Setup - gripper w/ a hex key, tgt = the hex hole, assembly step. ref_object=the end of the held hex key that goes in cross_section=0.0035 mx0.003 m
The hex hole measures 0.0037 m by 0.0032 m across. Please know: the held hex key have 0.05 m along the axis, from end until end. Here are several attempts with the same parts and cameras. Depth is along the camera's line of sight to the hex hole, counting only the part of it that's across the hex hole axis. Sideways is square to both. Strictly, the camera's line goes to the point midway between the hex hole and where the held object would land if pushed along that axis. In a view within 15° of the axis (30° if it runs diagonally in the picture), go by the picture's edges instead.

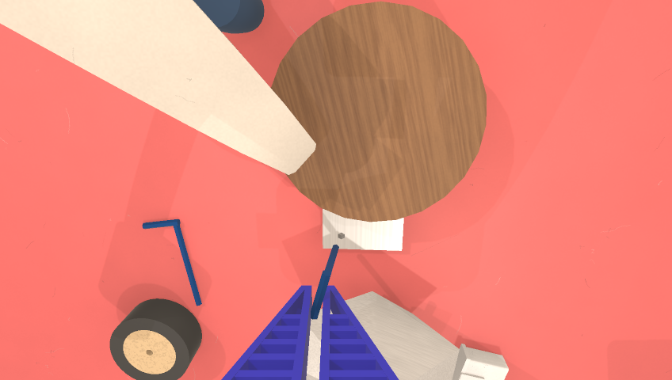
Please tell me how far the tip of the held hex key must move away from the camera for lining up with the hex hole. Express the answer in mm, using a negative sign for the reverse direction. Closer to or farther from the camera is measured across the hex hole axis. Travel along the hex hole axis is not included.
-2
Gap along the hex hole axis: 9 mm

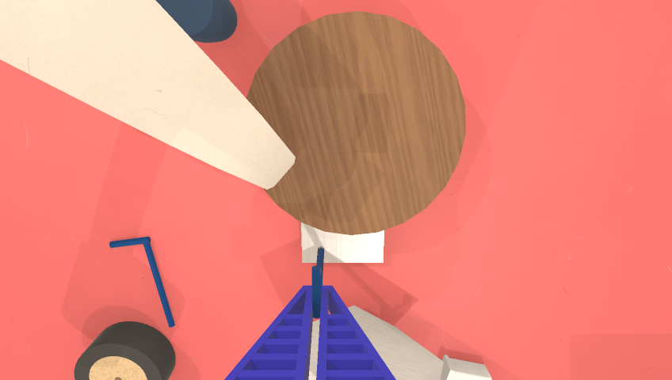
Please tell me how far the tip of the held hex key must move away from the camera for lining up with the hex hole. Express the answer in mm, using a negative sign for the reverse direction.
0
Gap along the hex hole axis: 1 mm

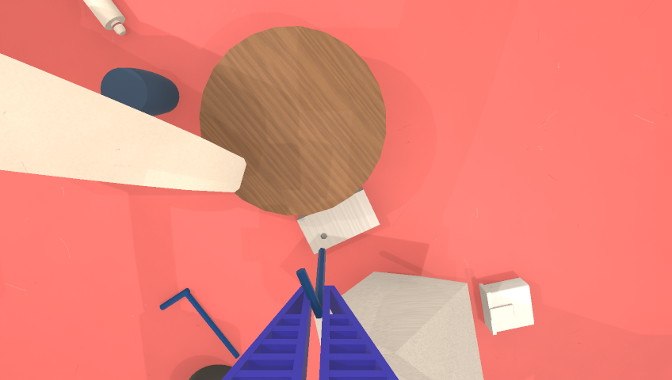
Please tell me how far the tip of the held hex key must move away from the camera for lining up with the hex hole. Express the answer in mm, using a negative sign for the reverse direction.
1
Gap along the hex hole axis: 24 mm

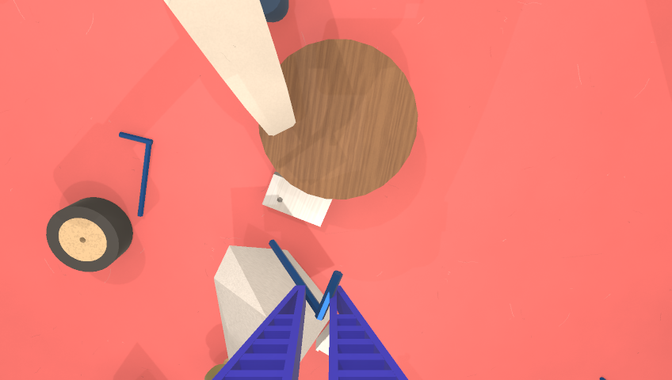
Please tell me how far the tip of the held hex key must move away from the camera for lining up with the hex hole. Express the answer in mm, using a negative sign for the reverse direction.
3
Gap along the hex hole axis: 65 mm

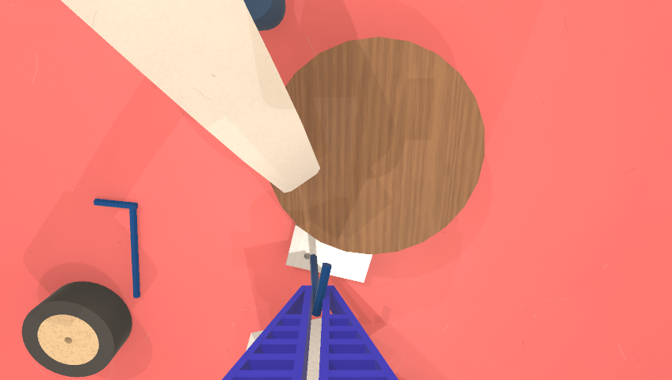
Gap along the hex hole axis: 1 mm

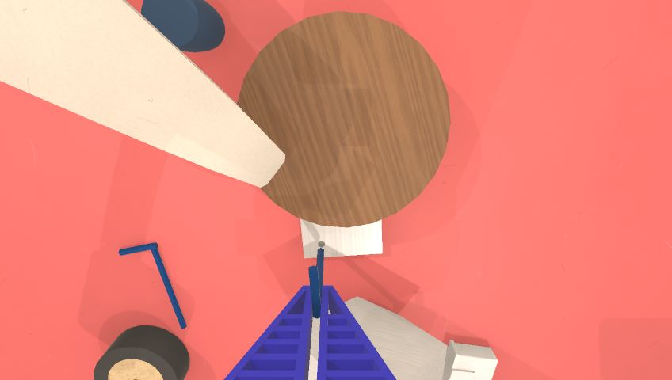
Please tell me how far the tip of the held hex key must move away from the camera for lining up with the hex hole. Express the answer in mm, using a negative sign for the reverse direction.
0
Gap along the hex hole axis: 7 mm

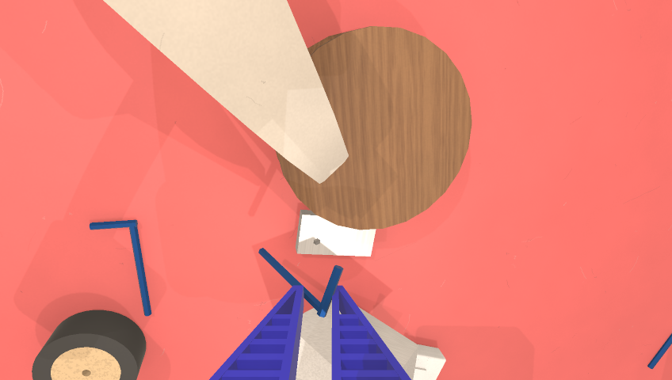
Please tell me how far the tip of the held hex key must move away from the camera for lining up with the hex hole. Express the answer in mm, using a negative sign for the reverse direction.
9
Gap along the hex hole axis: 12 mm

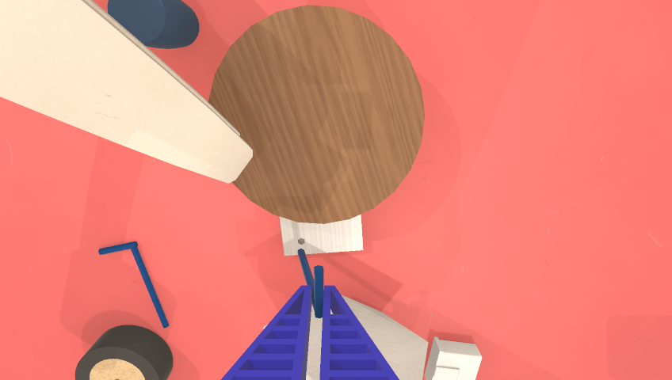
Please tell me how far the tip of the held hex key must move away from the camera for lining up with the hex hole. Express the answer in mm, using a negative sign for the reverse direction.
-2
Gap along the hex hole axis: 7 mm
